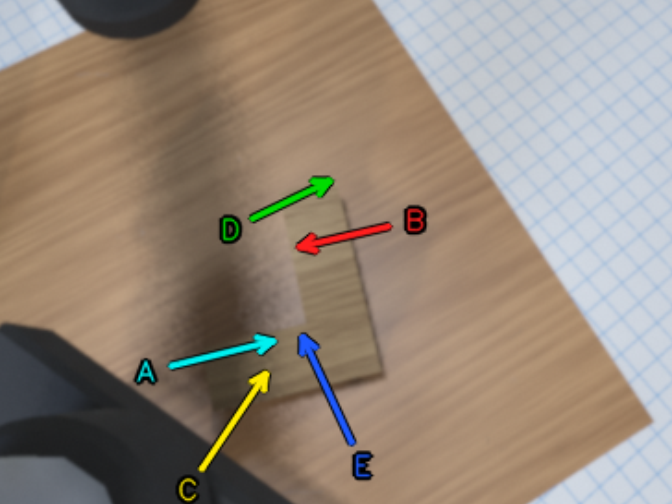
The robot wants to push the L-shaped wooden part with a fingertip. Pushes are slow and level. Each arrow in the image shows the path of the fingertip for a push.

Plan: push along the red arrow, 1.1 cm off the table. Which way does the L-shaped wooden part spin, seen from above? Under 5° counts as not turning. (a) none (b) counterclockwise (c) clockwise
b

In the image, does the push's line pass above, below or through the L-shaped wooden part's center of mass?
Above it

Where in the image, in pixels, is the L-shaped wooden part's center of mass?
(308, 310)

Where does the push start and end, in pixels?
From (388, 226) to (299, 246)
